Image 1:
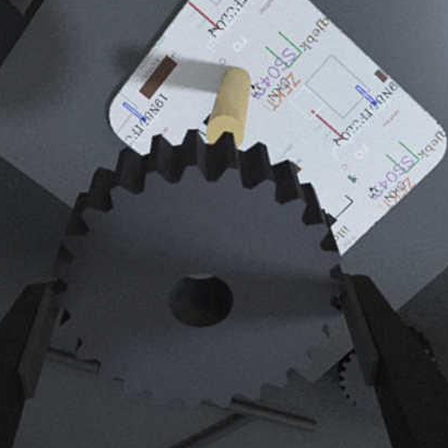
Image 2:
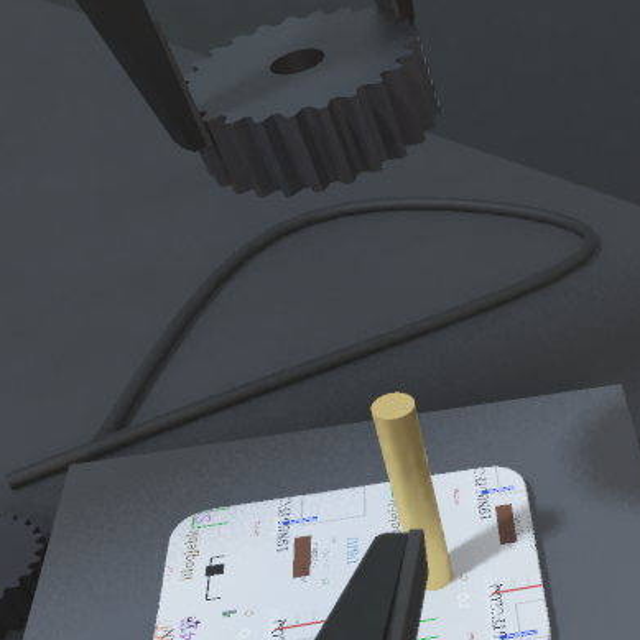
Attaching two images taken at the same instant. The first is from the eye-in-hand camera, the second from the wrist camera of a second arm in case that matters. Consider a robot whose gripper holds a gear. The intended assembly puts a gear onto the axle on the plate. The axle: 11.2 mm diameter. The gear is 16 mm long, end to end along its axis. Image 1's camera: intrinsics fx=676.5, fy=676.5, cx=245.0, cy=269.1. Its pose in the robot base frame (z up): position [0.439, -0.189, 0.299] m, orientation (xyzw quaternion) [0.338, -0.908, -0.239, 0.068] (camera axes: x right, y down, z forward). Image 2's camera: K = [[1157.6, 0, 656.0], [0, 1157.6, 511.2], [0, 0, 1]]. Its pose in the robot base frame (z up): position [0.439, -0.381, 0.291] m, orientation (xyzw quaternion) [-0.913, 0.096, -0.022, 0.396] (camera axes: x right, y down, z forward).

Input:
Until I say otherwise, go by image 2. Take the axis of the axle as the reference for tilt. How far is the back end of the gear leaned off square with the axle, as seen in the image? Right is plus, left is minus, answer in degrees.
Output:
-7°

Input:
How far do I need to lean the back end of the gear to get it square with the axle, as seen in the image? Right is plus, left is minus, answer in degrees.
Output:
7°

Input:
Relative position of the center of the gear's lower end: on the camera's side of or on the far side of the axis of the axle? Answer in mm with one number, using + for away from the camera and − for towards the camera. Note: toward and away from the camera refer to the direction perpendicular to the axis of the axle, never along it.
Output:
0.7

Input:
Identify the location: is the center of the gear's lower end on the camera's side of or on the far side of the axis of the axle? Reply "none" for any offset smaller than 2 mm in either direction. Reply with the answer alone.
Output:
none
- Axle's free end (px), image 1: [224, 134]
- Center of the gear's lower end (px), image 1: [200, 254]
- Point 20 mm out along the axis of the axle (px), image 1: [219, 157]
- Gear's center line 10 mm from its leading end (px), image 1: [200, 282]
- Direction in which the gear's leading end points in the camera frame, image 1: [-0.06, -0.53, 0.84]
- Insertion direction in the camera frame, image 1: [0.04, -0.48, 0.88]
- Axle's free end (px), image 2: [392, 405]
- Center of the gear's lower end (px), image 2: [324, 133]
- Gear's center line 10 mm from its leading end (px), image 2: [307, 89]
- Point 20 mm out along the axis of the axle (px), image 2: [377, 341]
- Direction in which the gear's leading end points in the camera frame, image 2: [0.15, 0.69, 0.71]
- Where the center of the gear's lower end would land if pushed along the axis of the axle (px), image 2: [390, 404]
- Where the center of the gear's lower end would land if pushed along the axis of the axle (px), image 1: [225, 137]

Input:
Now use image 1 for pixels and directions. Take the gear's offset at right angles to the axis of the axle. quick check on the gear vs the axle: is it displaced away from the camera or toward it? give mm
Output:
away from the camera, 0.8 mm

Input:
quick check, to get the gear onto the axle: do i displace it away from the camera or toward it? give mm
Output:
toward the camera, 0.8 mm
